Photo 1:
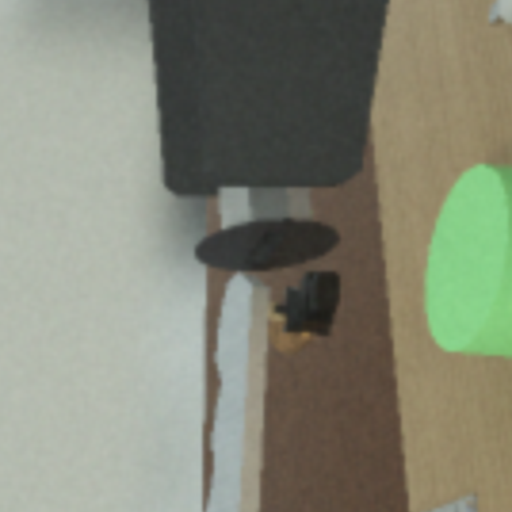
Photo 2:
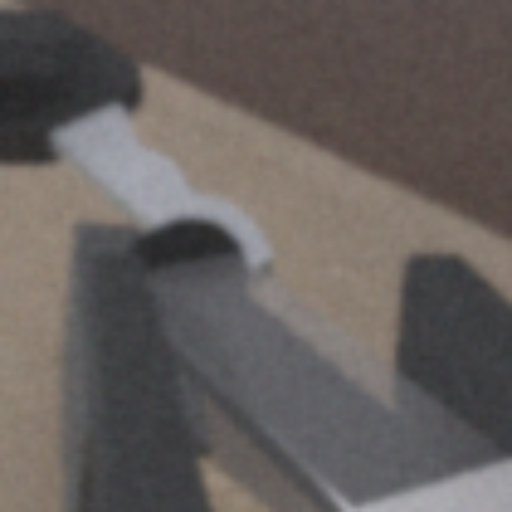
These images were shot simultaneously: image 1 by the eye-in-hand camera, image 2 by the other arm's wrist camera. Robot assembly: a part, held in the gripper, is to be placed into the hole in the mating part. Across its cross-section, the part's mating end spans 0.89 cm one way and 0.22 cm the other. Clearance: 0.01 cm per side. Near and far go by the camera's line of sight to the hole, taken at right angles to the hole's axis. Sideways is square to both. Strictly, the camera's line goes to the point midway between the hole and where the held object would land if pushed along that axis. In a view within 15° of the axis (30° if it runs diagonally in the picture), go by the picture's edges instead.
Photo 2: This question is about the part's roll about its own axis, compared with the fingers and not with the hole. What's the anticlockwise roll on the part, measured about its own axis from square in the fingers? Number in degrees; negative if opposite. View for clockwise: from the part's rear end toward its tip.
-15
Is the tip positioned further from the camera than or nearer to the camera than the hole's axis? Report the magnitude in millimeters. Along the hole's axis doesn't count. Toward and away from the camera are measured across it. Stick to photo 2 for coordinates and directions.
further, 6 mm
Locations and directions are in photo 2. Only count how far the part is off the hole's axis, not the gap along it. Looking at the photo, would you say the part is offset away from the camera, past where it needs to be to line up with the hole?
Yes
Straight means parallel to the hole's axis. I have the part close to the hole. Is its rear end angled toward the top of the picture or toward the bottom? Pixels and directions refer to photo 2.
Top
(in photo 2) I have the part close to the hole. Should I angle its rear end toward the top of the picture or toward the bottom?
Bottom
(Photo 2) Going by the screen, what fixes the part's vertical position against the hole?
Bring it lower
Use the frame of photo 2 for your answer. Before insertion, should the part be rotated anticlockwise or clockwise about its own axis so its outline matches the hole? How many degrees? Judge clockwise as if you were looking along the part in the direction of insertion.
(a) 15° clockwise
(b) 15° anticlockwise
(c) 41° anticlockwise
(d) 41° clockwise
b
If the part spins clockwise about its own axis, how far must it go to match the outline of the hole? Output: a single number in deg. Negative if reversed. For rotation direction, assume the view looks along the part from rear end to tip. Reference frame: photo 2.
-15
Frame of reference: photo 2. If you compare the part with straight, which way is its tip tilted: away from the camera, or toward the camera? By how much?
Away from the camera, 10 degrees
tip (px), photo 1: [242, 279]
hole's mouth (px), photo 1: [265, 246]
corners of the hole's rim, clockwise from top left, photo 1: [265, 230], [290, 229], [265, 262], [243, 262]
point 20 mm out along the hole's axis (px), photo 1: [278, 433]
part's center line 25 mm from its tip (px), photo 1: [230, 490]
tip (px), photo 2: [262, 272]
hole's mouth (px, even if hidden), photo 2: [177, 296]
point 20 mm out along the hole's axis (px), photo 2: [80, 210]
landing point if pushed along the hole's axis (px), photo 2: [264, 274]
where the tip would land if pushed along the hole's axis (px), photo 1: [242, 275]
